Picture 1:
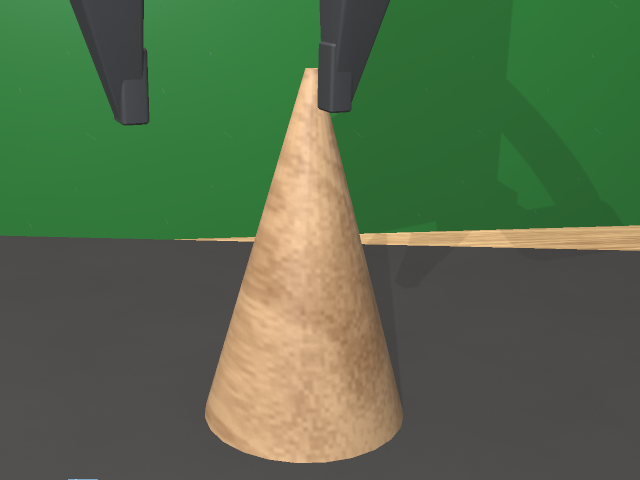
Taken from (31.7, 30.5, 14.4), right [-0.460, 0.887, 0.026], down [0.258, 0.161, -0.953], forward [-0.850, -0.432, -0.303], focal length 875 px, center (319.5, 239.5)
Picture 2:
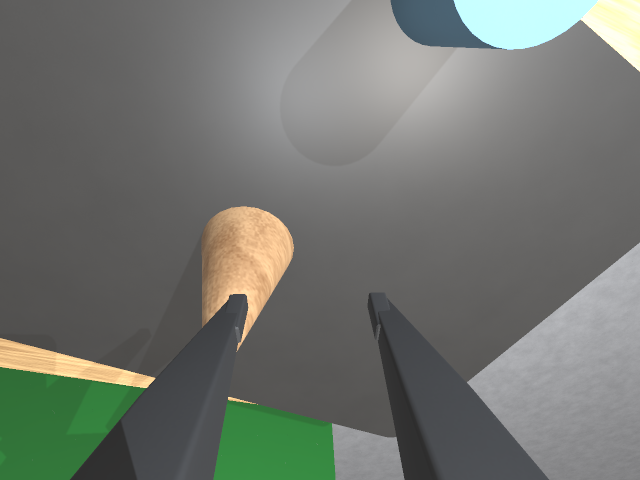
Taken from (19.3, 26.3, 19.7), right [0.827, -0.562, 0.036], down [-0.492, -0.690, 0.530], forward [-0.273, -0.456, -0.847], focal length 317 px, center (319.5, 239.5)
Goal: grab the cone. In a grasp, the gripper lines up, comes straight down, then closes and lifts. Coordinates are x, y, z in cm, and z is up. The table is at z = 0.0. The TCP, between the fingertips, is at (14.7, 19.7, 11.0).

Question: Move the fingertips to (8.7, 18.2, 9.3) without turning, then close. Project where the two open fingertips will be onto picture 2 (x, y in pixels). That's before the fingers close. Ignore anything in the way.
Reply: (181, 349) and (272, 347)

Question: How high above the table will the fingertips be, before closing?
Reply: 9.3 cm

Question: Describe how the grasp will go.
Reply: It's held firmly, and lifts cleanly.

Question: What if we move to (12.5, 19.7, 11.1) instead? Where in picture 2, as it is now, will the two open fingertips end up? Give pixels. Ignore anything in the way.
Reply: (203, 328) and (319, 326)

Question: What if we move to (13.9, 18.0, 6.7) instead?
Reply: (272, 269) and (358, 268)
